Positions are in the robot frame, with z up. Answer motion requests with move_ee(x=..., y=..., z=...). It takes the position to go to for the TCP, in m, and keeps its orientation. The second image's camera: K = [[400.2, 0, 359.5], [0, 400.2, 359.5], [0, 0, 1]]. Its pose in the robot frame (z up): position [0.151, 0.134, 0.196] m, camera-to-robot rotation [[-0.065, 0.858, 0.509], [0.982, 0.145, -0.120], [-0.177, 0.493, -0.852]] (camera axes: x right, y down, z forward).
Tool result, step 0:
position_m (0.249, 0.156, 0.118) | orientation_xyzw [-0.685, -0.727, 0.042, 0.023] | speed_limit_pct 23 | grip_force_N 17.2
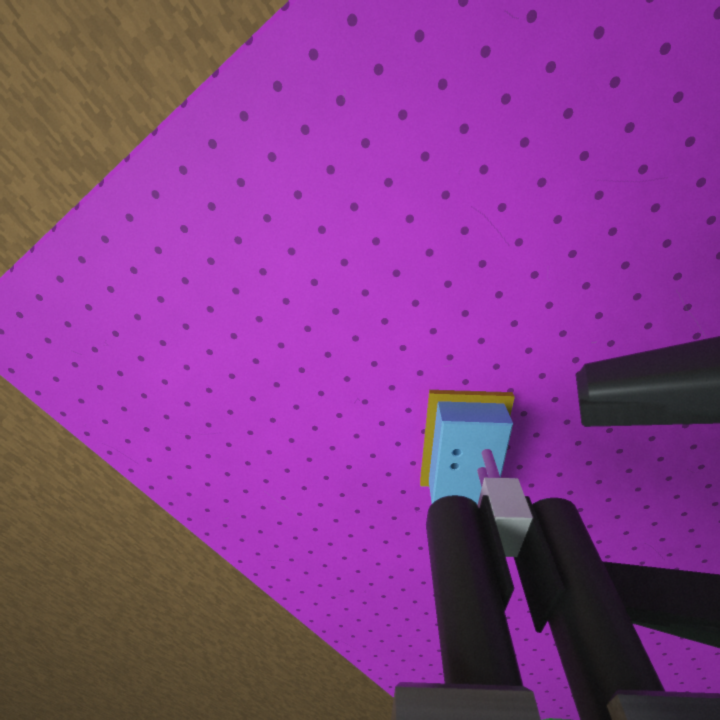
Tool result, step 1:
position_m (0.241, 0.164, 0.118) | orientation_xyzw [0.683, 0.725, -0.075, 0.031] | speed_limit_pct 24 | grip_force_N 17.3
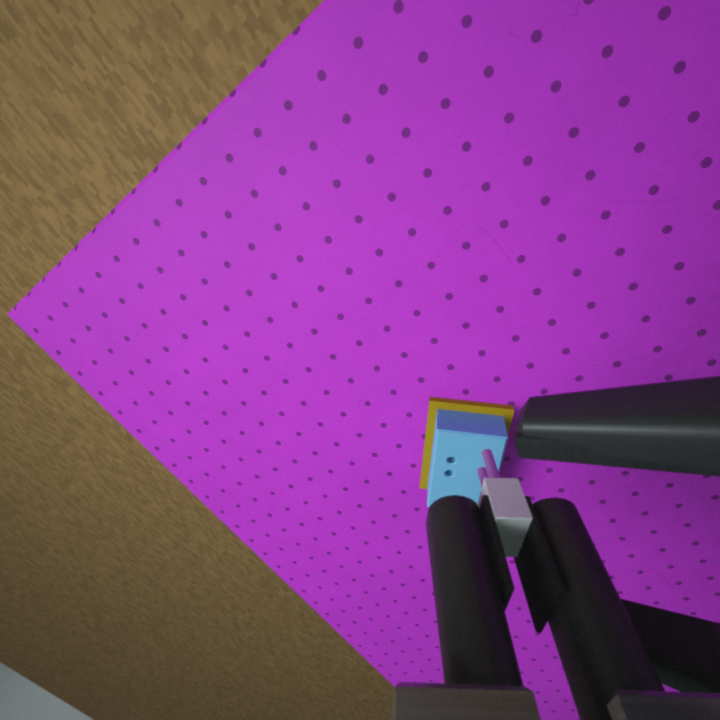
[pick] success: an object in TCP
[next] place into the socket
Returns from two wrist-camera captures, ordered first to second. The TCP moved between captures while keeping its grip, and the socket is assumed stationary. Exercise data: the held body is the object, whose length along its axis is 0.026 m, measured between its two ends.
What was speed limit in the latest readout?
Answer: 24%
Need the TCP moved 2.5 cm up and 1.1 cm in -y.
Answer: move_ee(x=0.241, y=0.153, z=0.143)
